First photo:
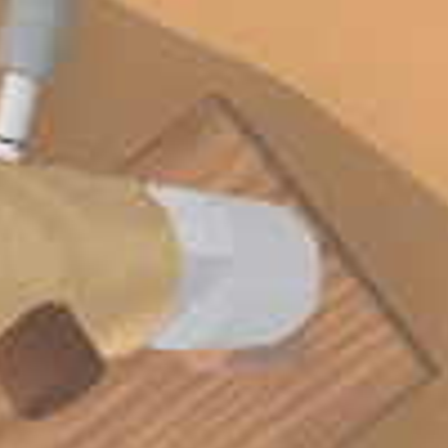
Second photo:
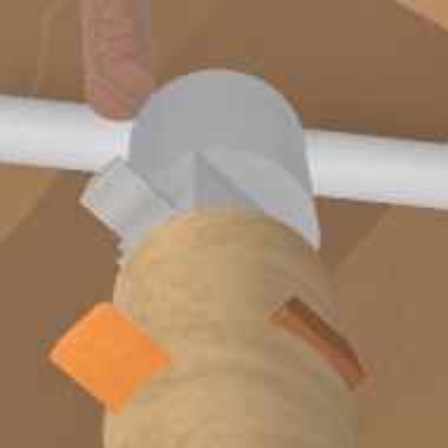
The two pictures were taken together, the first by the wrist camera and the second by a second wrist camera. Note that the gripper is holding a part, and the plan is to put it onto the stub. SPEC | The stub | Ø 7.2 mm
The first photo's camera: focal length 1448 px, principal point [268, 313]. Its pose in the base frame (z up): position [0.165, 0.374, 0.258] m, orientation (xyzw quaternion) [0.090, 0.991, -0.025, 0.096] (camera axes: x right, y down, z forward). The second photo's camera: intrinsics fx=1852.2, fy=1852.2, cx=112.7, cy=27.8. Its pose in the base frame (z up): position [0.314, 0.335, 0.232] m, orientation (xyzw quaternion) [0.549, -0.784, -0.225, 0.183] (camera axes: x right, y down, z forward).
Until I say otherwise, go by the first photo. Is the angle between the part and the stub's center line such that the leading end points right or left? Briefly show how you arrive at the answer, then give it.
Leading end at [256, 273]
30 mm back along its center line: [127, 267]
If it were straight, that would be at [197, 256]
The difference has a component of 73.3 px left
At about 9.22 px/mm, that's 73.3 / 9.22 = 8.0 mm
Its rear end leans asin(8.0 / 30) = 15° that way, so its leading end points right
Answer: Right
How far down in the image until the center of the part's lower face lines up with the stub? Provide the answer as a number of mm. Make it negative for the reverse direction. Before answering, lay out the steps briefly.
Leading end at [256, 273], stub at [203, 343]
Gap along the axis ≈ 2.4 mm
Pushed straight on, it lands at [260, 274]
Its miss has a component of 68.2 px up in the image
Scale that way ≈ 7.91 px/mm
Offset = 68.2 / 7.91 = 8.6 mm
Answer: 8.6
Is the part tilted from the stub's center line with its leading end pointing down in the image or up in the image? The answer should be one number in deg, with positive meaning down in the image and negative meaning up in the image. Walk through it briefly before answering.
Leading end at [256, 273]
30 mm back along its center line: [127, 267]
If it were straight, that would be at [197, 256]
The difference has a component of 9.0 px down in the image
At about 9.52 px/mm, that's 9.0 / 9.52 = 0.9 mm
Its rear end leans asin(0.9 / 30) = 2° that way, so its leading end points up in the image
Answer: -2
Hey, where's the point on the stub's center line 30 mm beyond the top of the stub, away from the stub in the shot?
[136, 339]
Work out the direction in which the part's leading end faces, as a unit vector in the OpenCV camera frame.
[0.45, 0.00, 0.89]
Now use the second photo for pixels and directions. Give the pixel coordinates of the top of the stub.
[121, 92]
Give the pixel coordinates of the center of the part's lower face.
[216, 151]
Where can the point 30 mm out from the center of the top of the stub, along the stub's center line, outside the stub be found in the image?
[136, 292]
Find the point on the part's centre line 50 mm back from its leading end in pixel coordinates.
[228, 402]
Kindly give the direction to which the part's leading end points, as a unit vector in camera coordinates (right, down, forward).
[0.03, -0.32, 0.95]
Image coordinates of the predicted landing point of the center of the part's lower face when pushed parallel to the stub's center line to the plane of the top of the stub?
[214, 136]
